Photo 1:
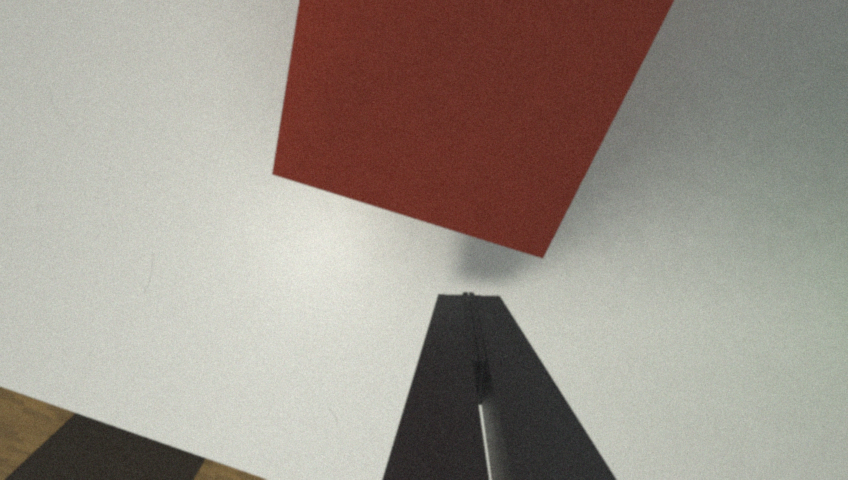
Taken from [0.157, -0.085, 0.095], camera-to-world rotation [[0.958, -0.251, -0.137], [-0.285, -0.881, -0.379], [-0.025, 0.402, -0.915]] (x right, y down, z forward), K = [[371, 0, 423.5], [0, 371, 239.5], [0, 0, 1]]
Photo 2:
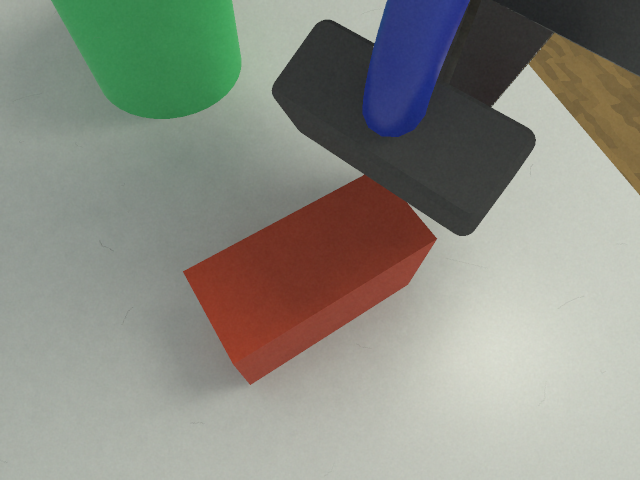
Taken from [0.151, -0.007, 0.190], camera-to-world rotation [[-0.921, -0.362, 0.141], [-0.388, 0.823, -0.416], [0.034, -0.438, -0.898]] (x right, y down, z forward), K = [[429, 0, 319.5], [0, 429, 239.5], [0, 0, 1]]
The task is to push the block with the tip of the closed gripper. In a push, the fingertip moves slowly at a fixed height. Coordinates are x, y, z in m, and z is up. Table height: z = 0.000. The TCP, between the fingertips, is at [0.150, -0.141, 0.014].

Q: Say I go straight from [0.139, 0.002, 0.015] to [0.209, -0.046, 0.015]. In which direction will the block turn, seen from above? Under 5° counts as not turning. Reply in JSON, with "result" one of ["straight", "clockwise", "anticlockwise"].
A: {"result": "clockwise"}
